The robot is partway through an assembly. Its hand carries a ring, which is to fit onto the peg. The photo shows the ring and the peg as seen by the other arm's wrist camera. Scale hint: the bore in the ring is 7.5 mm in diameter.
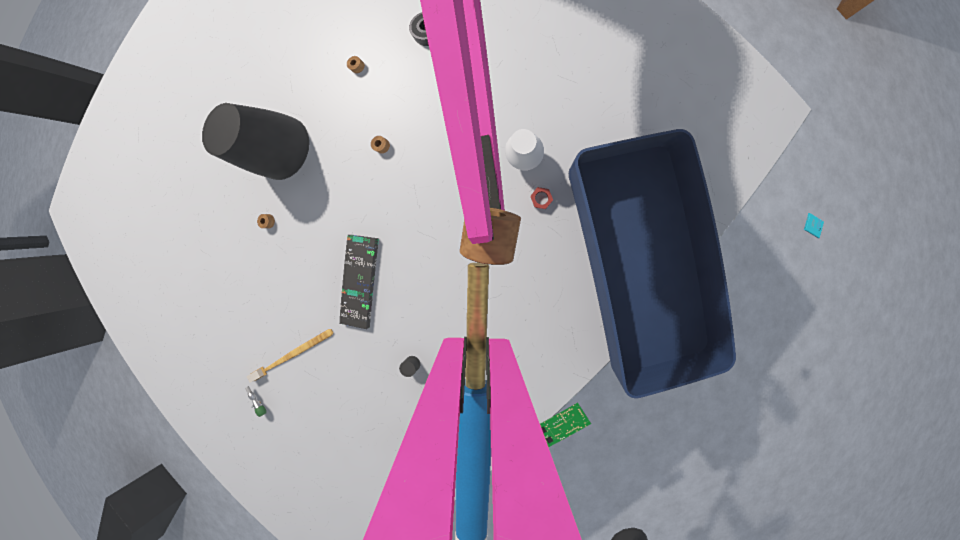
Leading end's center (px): (486, 255)
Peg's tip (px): (478, 264)
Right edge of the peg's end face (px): (488, 264)
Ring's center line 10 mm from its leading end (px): (491, 224)
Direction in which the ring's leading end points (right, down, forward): [-0.15, 0.93, 0.32]
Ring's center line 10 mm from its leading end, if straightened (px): (487, 223)
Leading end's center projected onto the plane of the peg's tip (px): (486, 265)

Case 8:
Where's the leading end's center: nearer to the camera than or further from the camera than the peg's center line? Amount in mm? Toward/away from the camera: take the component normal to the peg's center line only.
Nearer, 2.6 mm

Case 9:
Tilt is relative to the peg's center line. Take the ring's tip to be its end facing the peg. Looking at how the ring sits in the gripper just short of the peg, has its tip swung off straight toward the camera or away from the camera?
Its tip has swung 7.3° away from the camera.

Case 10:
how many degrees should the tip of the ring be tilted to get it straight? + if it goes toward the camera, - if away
+7.3°

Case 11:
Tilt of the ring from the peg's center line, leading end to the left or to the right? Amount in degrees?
Left, 7.3°
